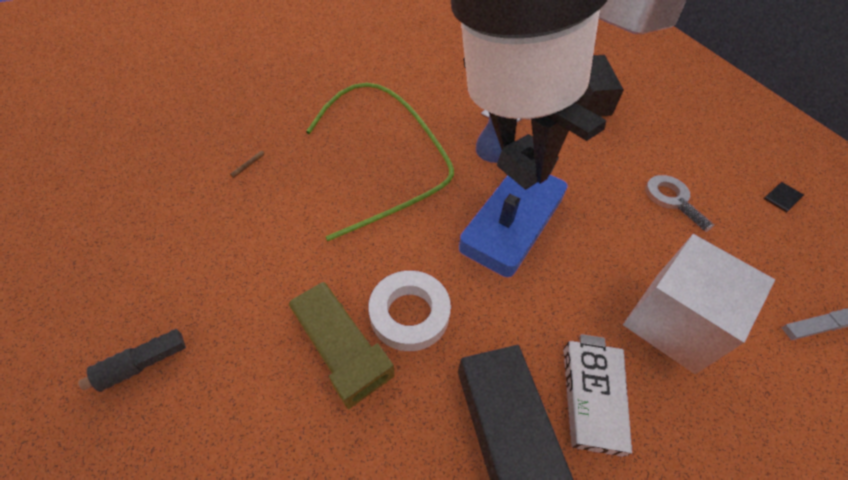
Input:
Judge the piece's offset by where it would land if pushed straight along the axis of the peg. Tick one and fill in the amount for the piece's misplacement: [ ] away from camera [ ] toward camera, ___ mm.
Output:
Away from camera, 5 mm
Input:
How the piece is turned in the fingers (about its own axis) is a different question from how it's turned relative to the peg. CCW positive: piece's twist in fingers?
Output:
+7.5°
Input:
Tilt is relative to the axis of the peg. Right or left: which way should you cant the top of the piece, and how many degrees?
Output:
Left, 5.2 degrees
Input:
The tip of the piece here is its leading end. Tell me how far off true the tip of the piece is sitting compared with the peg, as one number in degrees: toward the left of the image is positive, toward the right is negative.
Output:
5.2°
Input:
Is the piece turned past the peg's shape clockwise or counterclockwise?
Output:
clockwise
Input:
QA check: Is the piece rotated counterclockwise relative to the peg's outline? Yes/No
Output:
No
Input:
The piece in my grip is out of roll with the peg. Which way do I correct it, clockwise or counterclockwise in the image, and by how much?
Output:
Counterclockwise, by 15.7°.
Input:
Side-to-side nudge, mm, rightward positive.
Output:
-2 mm
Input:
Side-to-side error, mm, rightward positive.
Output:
2 mm
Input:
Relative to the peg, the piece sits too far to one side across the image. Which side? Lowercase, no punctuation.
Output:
right
